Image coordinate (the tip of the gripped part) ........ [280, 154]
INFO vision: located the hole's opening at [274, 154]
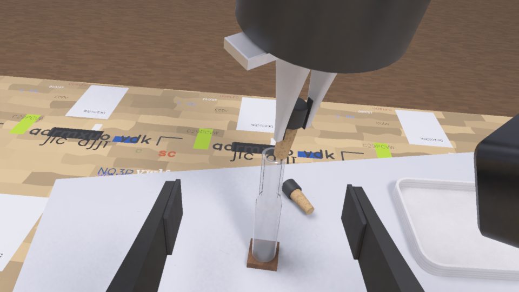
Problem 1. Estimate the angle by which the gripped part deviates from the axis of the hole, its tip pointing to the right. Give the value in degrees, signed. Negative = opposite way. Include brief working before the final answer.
Tip at [280, 154]
30 mm back along its center line: [291, 117]
If it were straight, that would be at [285, 117]
The difference has a component of 5.8 px to the right
At about 1.64 px/mm, that's 5.8 / 1.64 = 3.5 mm
Its upper end leans asin(3.5 / 30) = 7° that way, so its tip points to the left
Answer: -7

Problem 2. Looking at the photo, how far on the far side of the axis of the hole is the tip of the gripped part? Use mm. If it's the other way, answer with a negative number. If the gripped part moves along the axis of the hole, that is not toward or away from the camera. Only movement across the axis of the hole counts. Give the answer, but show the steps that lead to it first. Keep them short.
Tip at [280, 154], hole at [274, 154]
Gap along the axis ≈ 3.6 mm
Pushed straight in, it lands at [280, 159]
Its miss has a component of 3.7 px nearer to the camera
Scale that way ≈ 0.95 px/mm
Offset = 3.7 / 0.95 = 3.9 mm
Answer: -3.9

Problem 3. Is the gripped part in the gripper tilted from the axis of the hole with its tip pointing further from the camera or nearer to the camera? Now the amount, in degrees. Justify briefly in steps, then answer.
Tip at [280, 154]
30 mm back along its center line: [291, 117]
If it were straight, that would be at [285, 117]
The difference has a component of 1.0 px further from the camera
At about 0.9 px/mm, that's 1.0 / 0.9 = 1.1 mm
Its upper end leans asin(1.1 / 30) = 2° that way, so its tip points nearer to the camera
Answer: nearer, 2°
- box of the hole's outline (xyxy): [265, 148, 283, 160]
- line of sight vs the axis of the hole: 51°
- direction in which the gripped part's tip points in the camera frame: [-0.18, 0.79, 0.59]
